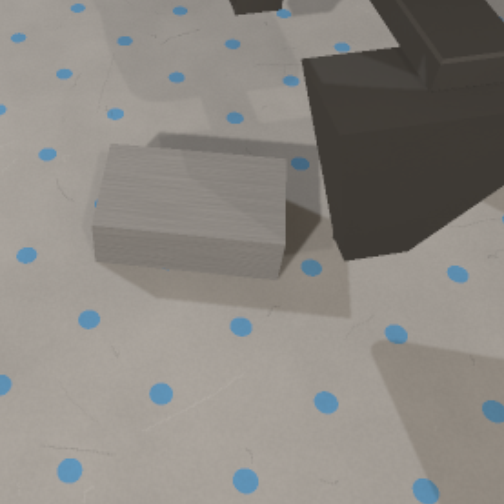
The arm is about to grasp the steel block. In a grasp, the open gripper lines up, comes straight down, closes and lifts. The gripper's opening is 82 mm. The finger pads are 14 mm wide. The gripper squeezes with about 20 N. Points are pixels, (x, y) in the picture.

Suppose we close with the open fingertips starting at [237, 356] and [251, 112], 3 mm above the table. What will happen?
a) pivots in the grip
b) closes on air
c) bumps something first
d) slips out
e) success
e
